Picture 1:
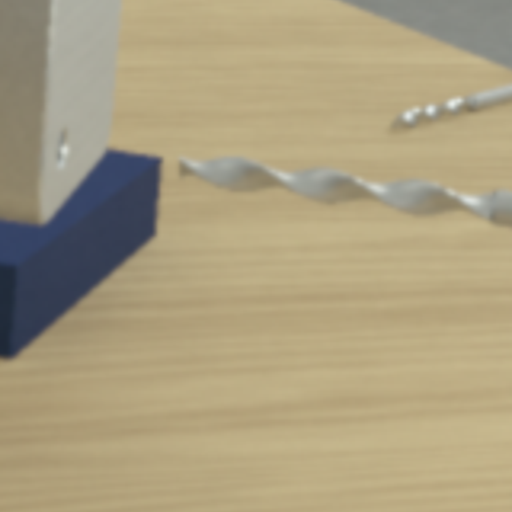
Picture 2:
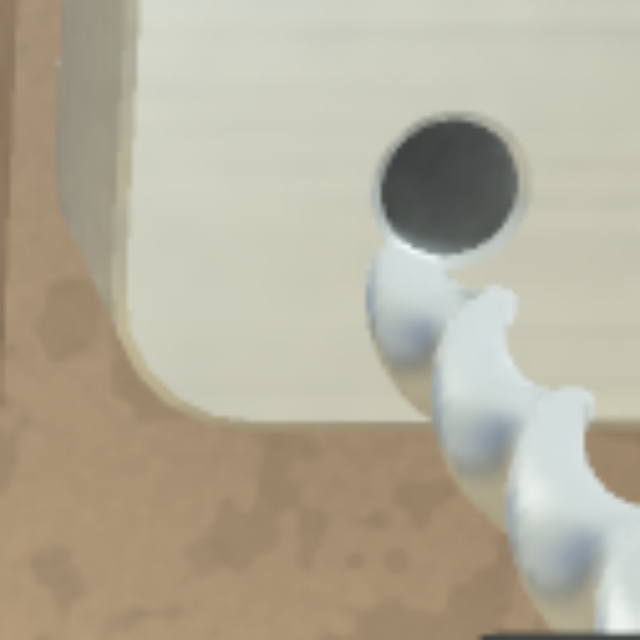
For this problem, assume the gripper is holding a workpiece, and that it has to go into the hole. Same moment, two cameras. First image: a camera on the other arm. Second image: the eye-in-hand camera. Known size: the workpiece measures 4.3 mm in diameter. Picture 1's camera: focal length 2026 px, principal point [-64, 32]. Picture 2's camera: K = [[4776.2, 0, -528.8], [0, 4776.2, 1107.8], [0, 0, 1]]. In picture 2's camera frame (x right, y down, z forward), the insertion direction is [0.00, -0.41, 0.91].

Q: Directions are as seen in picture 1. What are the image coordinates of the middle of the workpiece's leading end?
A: [180, 167]

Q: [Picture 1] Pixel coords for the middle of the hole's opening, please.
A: [62, 147]

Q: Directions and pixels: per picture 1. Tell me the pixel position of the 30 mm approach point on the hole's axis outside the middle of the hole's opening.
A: [301, 178]

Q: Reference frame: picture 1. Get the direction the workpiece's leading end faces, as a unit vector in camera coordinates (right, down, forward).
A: [-0.96, -0.11, 0.25]

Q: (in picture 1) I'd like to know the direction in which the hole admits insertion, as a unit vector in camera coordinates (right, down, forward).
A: [-0.96, -0.11, 0.25]

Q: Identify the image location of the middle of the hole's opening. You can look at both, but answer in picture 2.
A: [451, 190]

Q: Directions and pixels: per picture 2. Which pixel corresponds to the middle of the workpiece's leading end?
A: [424, 297]

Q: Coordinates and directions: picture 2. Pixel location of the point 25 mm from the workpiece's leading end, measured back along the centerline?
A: [598, 547]

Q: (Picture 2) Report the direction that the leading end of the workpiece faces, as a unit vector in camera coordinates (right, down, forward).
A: [0.00, -0.41, 0.91]

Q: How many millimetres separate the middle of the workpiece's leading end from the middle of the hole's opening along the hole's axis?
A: 16 mm

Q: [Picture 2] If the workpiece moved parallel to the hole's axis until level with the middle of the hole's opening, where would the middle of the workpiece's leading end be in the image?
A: [340, 178]

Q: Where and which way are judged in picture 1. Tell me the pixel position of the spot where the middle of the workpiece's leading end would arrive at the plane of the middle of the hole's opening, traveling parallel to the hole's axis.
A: [56, 151]

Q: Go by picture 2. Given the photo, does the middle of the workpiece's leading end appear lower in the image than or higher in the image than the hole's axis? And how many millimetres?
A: 0 mm
